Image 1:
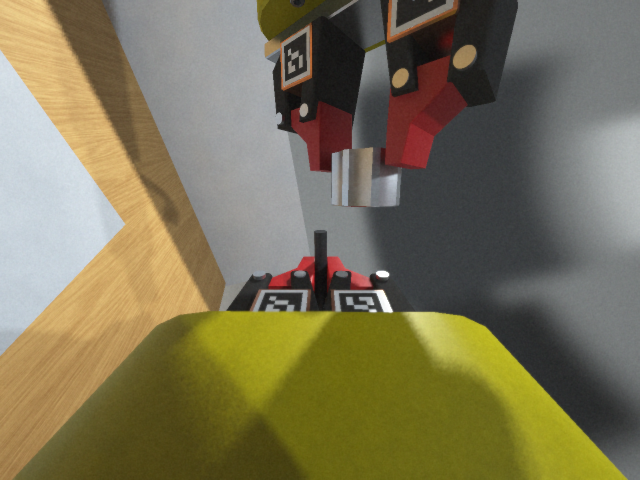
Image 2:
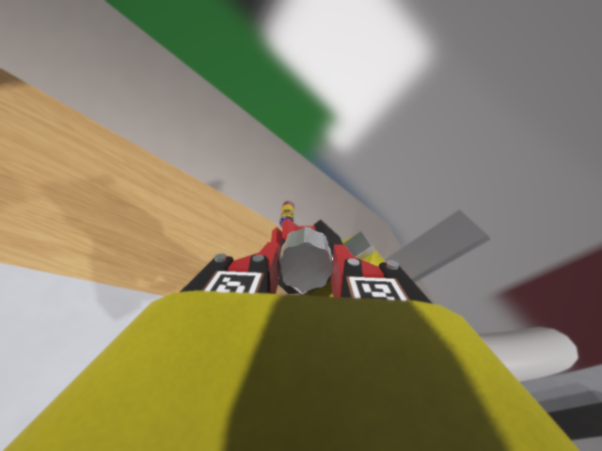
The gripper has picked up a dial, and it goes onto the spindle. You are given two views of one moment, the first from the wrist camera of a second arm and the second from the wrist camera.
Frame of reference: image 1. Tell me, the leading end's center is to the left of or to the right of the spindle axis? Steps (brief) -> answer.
Leading end at (364, 204), spindle at (320, 231)
Gap along the axis ≈ 11.1 mm
Pushed straight on, it lands at (363, 231)
Its miss has a component of 43.1 px right
Scale that way ≈ 2.38 px/mm
Offset = 43.1 / 2.38 = 18.1 mm
Final answer: right
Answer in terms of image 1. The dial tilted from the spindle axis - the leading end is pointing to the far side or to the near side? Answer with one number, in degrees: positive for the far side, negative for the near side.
-5
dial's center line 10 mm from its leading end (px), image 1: (365, 179)
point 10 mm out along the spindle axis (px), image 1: (320, 207)
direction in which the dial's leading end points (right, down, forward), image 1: [0.00, 0.98, 0.21]
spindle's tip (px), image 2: (283, 255)
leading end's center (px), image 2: (306, 249)
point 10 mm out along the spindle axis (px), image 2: (282, 265)
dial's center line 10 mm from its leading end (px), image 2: (305, 258)
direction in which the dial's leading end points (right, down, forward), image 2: [0.04, -0.36, 0.93]
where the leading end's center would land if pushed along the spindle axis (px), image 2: (305, 239)
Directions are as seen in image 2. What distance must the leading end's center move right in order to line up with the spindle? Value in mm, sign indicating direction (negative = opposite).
-13.7
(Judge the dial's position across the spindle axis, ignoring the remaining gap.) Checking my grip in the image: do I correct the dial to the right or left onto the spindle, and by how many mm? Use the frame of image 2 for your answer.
Left, 13.7 mm
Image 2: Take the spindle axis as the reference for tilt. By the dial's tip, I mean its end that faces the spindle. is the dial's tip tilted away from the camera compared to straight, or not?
yes
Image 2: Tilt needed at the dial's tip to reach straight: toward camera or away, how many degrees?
Toward, 4°
